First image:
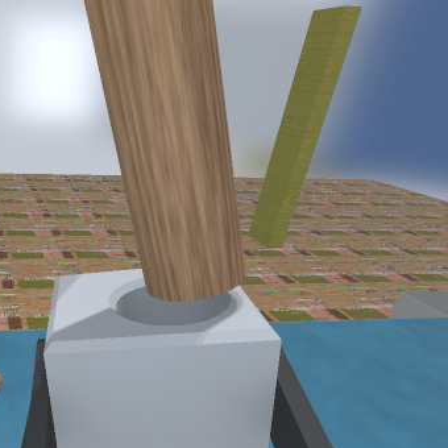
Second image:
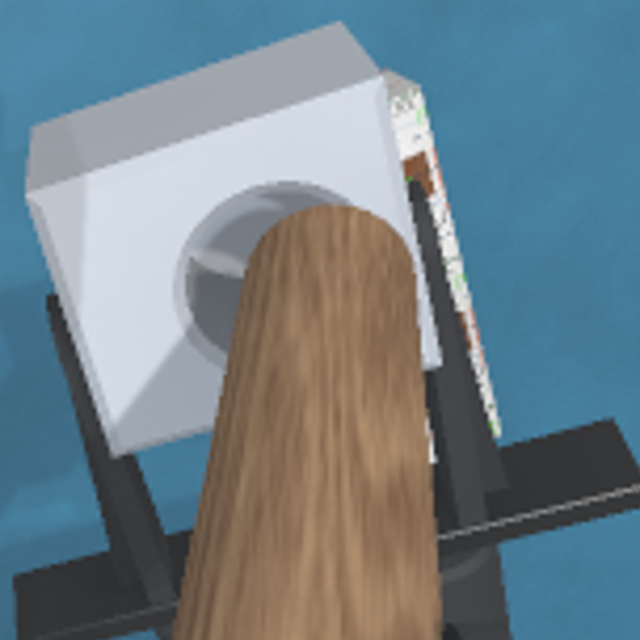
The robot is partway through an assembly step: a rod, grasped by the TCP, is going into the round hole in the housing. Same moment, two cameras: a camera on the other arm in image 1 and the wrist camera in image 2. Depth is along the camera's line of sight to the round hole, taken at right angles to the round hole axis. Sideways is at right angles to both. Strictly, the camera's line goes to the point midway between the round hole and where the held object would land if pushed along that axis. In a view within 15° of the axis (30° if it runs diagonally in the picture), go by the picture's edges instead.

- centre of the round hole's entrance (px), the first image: (167, 297)
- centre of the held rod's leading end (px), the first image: (194, 280)
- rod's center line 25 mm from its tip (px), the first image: (178, 187)
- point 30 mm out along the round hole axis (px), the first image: (166, 187)
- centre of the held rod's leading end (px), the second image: (328, 286)
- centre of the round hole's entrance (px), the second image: (278, 284)
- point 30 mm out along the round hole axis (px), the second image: (303, 362)
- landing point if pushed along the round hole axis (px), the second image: (323, 274)
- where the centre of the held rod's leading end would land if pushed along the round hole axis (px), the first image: (193, 296)
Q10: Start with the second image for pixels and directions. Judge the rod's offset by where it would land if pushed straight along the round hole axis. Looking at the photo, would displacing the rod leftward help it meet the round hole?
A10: Yes
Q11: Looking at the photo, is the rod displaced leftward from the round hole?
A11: No
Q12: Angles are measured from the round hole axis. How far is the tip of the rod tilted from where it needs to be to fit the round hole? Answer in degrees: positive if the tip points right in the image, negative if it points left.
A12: +9°
